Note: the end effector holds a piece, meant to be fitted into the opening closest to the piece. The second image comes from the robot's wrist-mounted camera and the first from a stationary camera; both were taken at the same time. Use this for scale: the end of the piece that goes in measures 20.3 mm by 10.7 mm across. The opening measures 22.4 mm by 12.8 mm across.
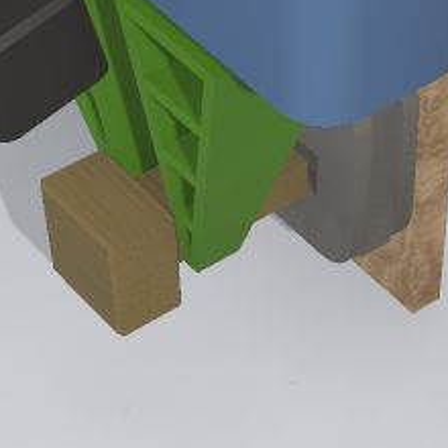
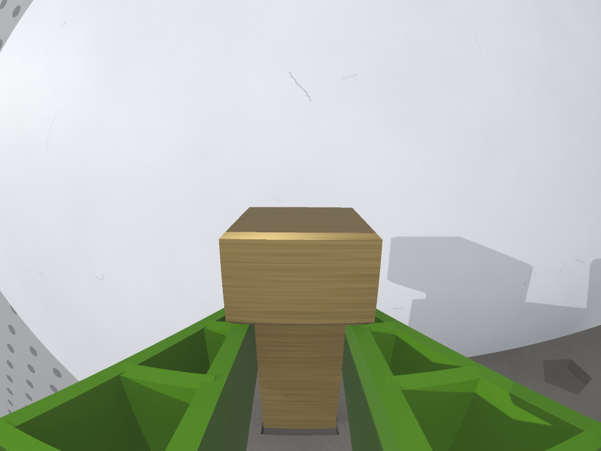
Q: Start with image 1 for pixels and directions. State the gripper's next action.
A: It's lined up and straight, so guide it straight in.
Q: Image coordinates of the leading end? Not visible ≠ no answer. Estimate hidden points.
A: (281, 155)
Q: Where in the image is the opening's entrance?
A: (288, 151)
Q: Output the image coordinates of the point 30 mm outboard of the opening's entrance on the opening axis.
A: (189, 203)
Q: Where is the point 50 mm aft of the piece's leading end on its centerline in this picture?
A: (112, 243)
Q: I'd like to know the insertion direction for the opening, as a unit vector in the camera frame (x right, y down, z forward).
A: [0.76, -0.50, 0.41]
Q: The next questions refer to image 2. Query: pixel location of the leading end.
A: (299, 415)
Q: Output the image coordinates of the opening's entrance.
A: (300, 419)
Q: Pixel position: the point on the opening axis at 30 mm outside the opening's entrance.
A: (300, 341)
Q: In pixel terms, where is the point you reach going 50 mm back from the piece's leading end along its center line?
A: (300, 257)
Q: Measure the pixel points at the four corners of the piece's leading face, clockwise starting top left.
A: (266, 402), (332, 402), (335, 428), (263, 427)
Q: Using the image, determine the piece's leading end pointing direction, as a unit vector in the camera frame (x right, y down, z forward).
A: [-0.01, 0.98, 0.22]
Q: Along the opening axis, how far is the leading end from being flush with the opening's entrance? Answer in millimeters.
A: 2.4 mm
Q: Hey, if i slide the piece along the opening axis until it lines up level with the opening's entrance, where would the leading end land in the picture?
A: (299, 420)
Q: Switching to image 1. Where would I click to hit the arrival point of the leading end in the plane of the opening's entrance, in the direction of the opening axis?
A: (288, 151)
